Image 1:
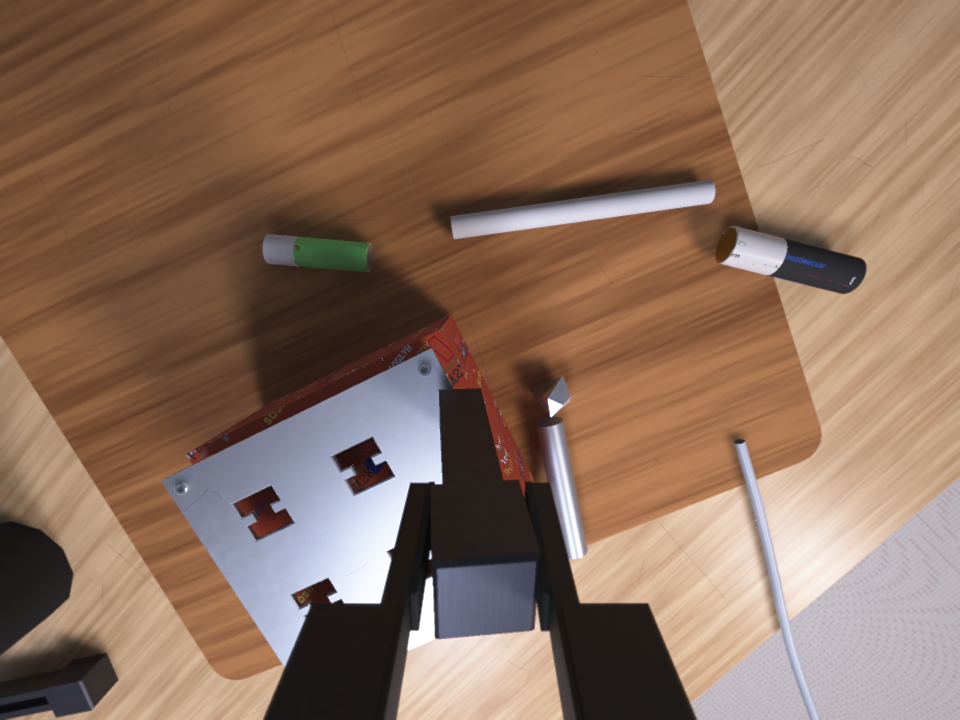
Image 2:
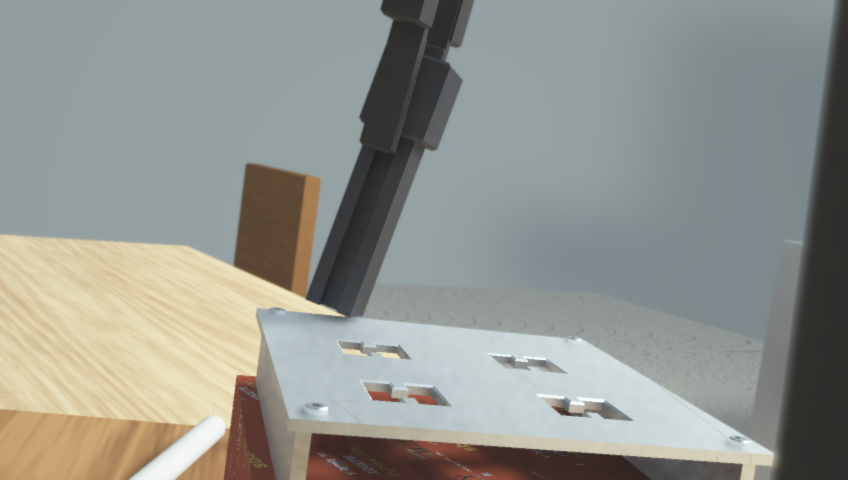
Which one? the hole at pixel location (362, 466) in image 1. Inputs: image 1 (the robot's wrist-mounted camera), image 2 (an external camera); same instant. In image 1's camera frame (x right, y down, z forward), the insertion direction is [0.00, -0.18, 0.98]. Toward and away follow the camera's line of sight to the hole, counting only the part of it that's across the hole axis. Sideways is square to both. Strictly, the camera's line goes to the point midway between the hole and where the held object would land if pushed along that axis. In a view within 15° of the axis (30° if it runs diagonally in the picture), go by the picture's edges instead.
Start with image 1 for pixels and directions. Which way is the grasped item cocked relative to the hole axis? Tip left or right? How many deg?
left, 10°

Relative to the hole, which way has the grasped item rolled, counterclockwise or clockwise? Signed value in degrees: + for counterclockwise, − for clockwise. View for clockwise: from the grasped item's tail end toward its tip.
-26

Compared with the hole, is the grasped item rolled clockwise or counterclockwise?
clockwise

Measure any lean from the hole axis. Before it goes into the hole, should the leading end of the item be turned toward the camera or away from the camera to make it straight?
away

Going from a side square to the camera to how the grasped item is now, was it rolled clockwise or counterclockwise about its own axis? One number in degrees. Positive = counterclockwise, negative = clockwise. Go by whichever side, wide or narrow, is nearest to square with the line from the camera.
-7

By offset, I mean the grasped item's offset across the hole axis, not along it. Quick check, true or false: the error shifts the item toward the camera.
True
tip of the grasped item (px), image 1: x=460, y=407
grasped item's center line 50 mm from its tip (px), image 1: x=473, y=505
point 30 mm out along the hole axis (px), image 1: x=337, y=509
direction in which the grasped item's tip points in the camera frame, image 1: [-0.10, -0.37, 0.92]
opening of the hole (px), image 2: x=372, y=348
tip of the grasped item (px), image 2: x=334, y=307
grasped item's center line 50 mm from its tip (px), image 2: x=394, y=147
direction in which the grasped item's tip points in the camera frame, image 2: [-0.35, 0.94, 0.03]
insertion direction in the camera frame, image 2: [-0.14, 0.99, 0.09]
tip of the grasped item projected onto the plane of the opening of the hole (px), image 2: x=333, y=315
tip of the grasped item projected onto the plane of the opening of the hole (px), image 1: x=460, y=405

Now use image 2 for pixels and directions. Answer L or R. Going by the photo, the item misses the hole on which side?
L

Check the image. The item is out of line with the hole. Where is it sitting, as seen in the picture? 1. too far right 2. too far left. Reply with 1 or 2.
2

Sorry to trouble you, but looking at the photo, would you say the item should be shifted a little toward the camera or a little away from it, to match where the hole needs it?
toward

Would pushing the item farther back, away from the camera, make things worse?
Yes
